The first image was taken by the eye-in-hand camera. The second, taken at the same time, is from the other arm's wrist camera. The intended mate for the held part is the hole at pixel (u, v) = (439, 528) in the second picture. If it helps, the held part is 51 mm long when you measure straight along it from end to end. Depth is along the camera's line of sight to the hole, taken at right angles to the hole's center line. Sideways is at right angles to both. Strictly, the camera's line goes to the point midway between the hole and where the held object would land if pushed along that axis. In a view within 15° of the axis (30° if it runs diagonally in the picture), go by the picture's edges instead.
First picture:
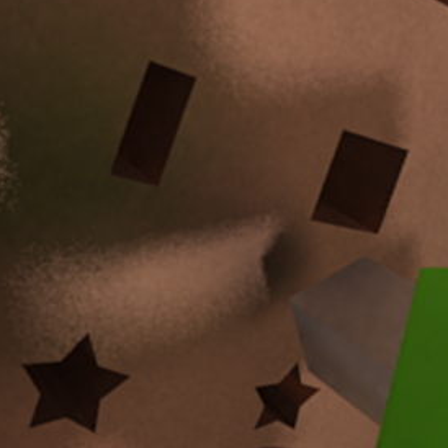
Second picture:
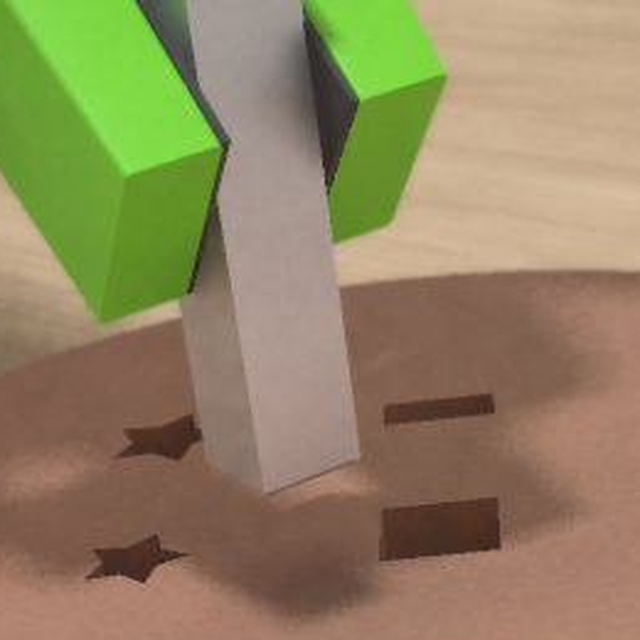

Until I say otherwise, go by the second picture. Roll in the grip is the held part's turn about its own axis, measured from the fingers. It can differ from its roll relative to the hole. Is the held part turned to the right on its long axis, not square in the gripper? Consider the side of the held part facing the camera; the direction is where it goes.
Yes
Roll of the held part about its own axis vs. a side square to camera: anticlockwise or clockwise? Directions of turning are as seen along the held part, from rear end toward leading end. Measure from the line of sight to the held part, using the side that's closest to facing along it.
Anticlockwise
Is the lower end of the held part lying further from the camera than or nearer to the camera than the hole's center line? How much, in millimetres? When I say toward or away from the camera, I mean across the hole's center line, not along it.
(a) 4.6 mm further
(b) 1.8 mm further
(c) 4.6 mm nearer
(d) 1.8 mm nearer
a
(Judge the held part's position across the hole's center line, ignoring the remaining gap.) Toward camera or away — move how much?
4.6 mm toward the camera.
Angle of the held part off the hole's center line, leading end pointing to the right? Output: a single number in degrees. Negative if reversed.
0.0
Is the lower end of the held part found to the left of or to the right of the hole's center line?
Left
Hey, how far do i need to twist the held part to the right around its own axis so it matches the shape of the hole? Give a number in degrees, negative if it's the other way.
-35.8
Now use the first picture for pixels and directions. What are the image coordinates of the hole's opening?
[361, 184]
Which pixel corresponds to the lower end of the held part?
[332, 311]
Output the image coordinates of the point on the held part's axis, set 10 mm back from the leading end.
[391, 351]
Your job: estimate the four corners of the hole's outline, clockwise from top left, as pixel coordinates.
[343, 129], [409, 150], [378, 234], [310, 220]
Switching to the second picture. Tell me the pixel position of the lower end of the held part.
[284, 466]
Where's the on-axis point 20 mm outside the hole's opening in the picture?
[416, 317]
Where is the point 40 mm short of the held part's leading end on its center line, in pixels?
[213, 6]
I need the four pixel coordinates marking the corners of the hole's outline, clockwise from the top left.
[381, 509], [497, 497], [500, 549], [378, 561]
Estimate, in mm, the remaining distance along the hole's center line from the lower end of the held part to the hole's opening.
6.2 mm
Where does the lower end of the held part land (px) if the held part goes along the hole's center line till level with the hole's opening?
[293, 527]
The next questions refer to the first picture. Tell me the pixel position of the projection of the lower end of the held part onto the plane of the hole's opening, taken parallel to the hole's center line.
[300, 288]
